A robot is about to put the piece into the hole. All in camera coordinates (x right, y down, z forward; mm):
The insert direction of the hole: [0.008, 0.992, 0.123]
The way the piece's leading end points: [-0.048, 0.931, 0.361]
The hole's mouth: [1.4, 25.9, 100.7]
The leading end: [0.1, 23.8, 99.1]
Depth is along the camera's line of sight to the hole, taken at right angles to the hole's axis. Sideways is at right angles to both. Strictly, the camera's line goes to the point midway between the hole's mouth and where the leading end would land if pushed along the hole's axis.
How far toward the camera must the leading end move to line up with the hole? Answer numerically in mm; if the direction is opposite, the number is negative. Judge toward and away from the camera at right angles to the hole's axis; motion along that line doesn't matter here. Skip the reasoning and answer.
-1.3
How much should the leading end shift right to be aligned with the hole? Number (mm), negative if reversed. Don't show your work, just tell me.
1.2
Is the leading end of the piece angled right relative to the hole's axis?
no
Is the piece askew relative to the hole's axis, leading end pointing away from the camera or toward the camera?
away
